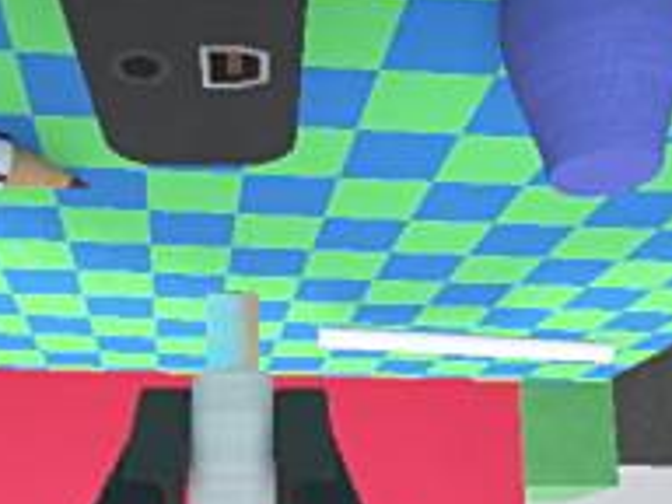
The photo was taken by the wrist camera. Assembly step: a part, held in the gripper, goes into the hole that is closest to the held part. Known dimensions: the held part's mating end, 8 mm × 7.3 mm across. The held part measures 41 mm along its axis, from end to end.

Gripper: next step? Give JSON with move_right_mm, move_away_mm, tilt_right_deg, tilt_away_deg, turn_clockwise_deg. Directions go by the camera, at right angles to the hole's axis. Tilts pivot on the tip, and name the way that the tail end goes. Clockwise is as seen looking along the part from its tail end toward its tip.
{"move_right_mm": 0.0, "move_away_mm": 0.2, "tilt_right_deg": 0, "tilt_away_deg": 0, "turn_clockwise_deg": 0}
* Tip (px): (233, 299)
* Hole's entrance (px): (234, 67)
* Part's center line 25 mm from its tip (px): (232, 470)
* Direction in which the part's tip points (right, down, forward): [0.00, -0.98, 0.19]
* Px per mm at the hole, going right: 6.6
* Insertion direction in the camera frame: [0.00, -0.98, 0.19]
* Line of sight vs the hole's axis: 58°
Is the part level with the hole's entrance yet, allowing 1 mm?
No
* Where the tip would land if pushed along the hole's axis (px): (235, 66)
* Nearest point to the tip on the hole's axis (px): (233, 299)
